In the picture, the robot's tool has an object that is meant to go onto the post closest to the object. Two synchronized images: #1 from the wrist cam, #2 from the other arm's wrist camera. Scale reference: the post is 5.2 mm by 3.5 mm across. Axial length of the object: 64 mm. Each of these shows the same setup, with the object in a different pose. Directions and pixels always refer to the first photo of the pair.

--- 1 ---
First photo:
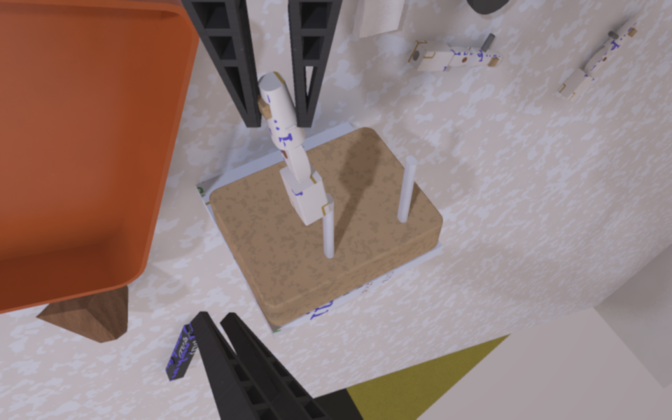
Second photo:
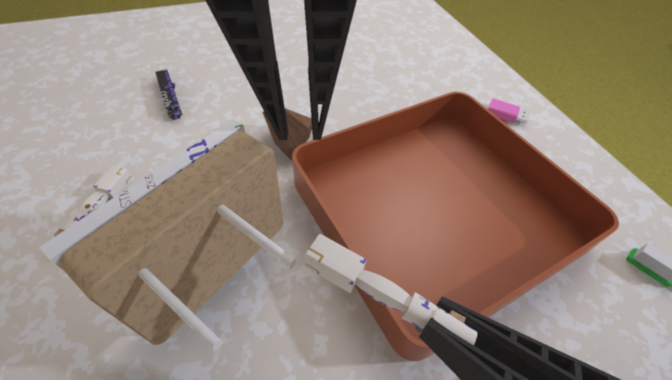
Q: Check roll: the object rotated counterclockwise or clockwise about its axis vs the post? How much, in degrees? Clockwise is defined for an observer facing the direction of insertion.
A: Counterclockwise, 1.2°
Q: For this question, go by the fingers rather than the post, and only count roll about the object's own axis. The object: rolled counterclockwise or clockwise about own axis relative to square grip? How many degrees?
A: Counterclockwise, 30.4°
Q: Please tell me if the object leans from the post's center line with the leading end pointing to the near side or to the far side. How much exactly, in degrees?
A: Far side, 1.3°
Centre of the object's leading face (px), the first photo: [310, 207]
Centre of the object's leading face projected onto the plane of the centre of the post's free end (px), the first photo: [311, 211]
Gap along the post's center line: 2.6 mm

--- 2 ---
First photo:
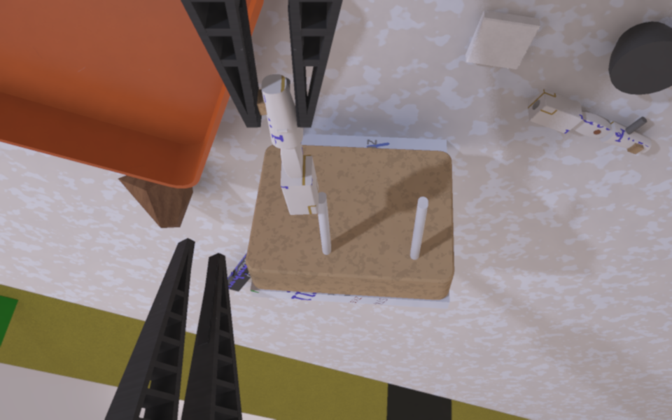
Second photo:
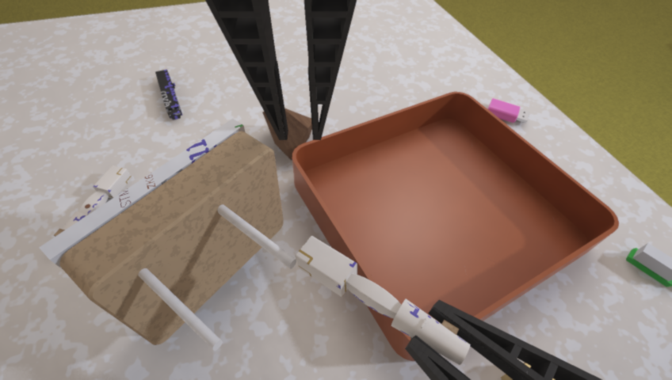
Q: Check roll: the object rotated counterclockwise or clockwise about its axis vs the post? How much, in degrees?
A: Counterclockwise, 4.7°
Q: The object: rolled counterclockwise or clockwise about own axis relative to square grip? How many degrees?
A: Counterclockwise, 0.2°
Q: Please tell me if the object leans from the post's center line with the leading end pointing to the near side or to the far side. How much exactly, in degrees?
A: Far side, 2.7°
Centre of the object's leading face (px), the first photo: [304, 200]
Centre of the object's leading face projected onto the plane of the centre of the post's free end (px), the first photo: [304, 201]
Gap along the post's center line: 1.0 mm

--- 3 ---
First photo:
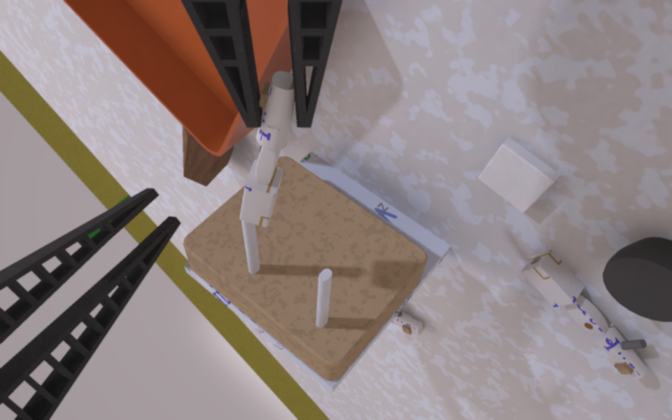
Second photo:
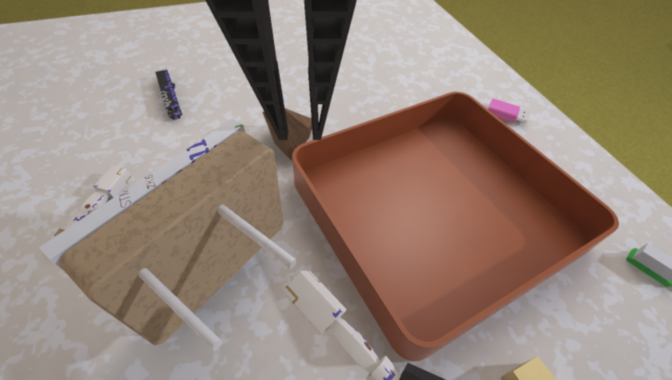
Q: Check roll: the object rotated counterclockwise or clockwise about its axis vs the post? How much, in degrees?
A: Counterclockwise, 28.0°
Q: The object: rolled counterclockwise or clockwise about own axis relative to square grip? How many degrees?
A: Clockwise, 11.1°
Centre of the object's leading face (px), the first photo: [257, 210]
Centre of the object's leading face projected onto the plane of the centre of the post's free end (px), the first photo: [258, 218]
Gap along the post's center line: 4.7 mm

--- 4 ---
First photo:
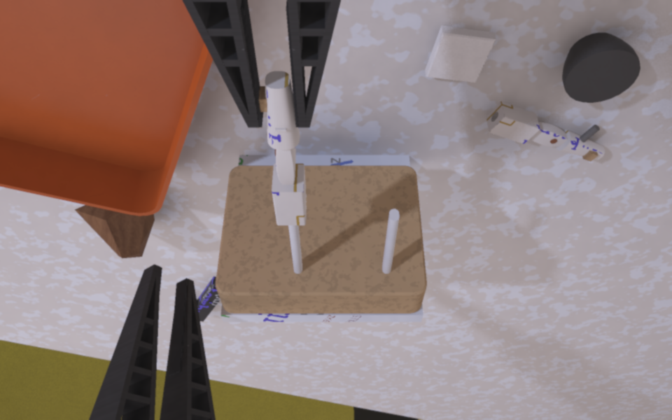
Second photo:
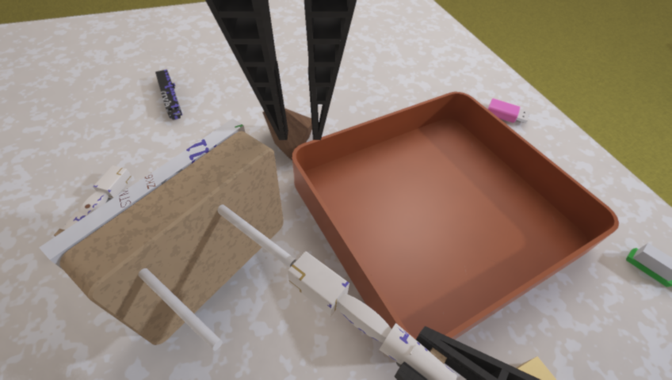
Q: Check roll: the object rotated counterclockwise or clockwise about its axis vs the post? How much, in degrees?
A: 0.0°
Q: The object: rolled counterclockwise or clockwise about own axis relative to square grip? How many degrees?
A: 0.0°
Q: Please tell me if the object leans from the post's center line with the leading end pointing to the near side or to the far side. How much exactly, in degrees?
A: 0.0°
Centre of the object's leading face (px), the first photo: [292, 211]
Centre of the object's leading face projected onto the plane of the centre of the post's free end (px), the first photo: [292, 214]
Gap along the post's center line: 2.0 mm
